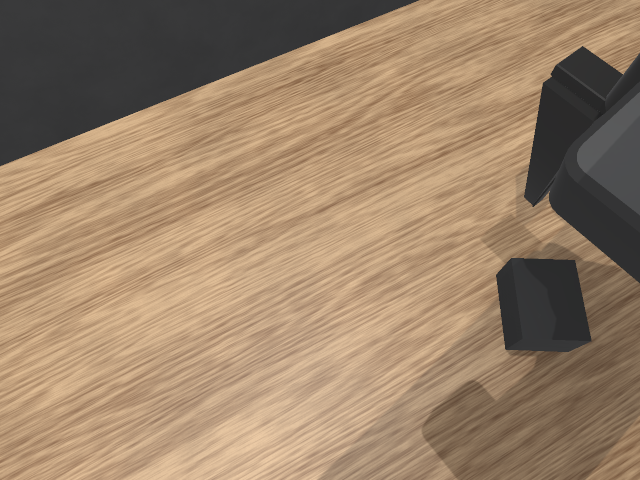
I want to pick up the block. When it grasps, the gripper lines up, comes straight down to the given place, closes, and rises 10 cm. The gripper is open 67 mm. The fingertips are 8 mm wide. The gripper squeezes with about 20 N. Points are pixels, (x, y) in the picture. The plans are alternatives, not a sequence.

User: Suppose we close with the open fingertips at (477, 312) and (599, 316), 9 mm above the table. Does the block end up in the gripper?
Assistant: Yes.

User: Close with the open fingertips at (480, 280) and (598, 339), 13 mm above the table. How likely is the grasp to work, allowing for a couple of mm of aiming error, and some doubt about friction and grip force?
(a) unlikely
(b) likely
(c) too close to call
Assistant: b

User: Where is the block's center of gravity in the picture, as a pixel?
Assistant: (539, 305)

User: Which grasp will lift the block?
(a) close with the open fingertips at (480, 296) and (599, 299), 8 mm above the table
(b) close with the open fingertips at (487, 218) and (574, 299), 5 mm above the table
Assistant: (a)

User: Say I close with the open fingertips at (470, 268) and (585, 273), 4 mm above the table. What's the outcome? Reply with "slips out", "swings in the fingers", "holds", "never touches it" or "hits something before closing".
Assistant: holds

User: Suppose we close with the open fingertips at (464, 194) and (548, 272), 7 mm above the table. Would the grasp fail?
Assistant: Yes.

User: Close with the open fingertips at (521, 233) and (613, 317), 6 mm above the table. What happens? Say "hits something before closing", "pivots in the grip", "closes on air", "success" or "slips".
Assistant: slips

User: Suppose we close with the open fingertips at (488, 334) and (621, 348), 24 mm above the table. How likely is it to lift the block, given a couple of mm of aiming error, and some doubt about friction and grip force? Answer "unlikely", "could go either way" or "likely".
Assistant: could go either way

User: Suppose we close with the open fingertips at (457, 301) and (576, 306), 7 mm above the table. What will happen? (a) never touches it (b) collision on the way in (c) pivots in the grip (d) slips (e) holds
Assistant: e
